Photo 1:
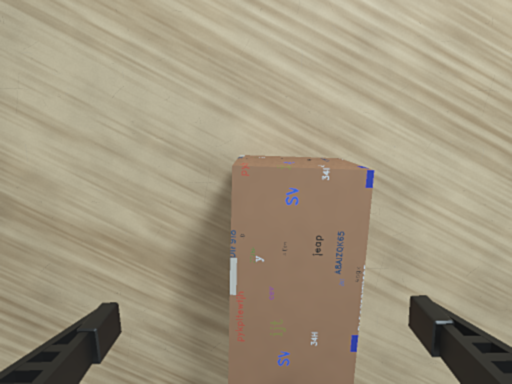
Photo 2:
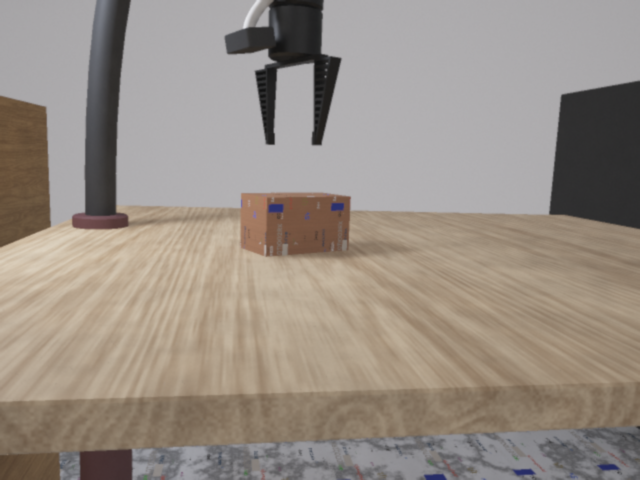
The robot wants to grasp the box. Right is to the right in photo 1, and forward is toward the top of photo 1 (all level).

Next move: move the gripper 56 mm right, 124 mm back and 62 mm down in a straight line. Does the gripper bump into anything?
No.
